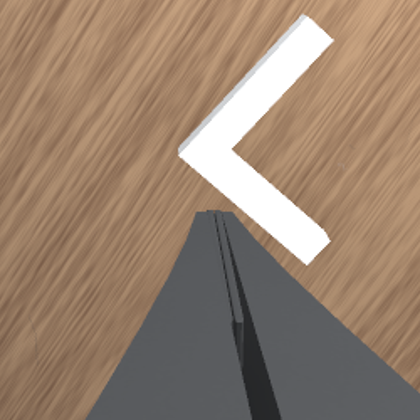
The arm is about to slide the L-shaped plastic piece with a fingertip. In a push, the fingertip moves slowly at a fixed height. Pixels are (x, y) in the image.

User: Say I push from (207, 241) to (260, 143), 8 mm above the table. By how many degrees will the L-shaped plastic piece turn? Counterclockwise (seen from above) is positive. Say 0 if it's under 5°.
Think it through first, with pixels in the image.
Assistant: In the image, it goes mostly up.
The center of mass is at (259, 143).
The push's line passes through the center of mass.
Pushing up, through the center of mass, slides it with almost no turn.
Answer: 0
